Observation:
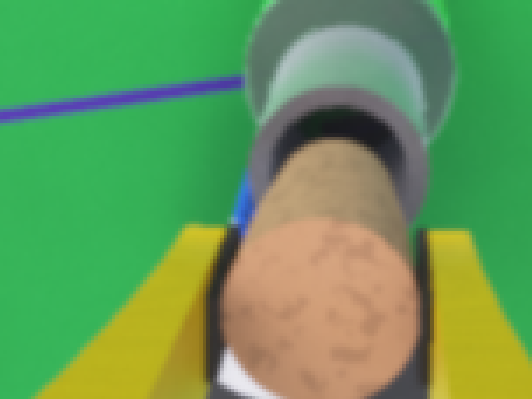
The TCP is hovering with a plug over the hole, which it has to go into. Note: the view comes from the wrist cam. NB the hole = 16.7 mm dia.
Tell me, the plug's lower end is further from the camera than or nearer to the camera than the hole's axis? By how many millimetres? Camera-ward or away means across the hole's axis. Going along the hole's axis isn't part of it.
Further, 0.9 mm
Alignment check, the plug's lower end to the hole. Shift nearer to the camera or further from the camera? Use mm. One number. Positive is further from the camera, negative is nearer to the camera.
-0.9
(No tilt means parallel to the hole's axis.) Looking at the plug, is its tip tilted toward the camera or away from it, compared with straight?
away
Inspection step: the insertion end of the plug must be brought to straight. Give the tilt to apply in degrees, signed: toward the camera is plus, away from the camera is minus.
2°
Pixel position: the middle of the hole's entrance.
(339, 173)
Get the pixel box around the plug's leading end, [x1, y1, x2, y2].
[275, 139, 393, 253]
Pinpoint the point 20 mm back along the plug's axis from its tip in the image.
(328, 250)
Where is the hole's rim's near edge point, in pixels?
(346, 105)
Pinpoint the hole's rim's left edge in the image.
(269, 165)
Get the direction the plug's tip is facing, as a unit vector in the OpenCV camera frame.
[-0.01, -0.18, 0.98]
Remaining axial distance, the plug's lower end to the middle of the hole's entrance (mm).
6.5 mm
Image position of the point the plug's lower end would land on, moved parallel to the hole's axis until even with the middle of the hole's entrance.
(336, 180)
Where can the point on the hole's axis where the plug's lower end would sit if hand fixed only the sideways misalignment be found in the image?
(337, 189)
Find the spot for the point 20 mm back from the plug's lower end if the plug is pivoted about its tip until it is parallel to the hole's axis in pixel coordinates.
(327, 255)
